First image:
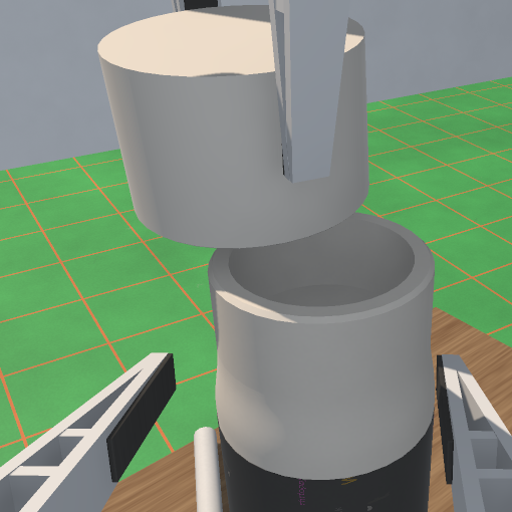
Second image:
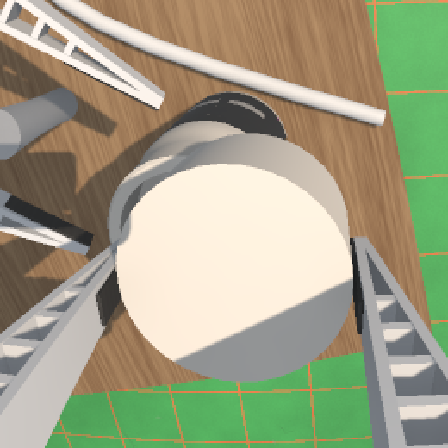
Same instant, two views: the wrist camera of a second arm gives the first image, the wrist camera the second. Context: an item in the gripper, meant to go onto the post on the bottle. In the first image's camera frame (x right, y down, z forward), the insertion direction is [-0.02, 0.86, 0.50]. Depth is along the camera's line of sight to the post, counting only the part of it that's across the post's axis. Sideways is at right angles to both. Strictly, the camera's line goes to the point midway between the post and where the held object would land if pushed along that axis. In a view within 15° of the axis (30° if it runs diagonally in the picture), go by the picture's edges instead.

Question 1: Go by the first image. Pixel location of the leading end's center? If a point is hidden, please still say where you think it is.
[254, 189]

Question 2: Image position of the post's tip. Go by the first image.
[322, 256]

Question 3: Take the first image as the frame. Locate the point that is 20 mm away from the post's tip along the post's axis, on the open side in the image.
[319, 159]

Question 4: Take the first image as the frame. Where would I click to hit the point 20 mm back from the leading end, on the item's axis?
[242, 95]

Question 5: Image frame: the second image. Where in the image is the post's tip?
[183, 235]

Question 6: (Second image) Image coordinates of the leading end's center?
[251, 228]

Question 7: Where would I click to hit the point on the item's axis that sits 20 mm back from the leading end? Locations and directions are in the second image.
[239, 260]

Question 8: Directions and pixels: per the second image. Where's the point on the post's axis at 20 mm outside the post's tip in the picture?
[165, 270]

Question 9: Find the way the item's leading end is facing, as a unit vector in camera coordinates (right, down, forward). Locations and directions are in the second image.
[0.03, -0.25, 0.97]

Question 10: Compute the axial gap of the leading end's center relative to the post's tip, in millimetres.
8

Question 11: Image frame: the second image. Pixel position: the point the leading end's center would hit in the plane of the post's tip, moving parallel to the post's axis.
[254, 216]

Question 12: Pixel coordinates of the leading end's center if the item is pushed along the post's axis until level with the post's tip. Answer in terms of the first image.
[256, 224]

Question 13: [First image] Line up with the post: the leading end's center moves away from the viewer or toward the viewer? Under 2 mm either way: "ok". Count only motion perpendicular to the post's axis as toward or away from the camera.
toward

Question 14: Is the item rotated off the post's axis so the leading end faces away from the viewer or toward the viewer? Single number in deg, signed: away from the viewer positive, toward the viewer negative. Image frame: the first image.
3

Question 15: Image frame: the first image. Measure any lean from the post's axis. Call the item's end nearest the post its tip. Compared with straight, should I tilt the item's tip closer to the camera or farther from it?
Closer to the camera.

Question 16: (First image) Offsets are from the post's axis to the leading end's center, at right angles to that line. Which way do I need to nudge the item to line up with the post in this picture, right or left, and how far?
Right, 13 mm

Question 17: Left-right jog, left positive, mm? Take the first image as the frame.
-13 mm

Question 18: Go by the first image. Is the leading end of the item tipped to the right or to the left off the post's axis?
right

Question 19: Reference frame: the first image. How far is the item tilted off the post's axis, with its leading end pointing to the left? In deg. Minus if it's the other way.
-2

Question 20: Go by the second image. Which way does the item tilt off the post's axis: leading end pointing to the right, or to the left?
right

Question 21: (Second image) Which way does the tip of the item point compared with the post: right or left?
Right
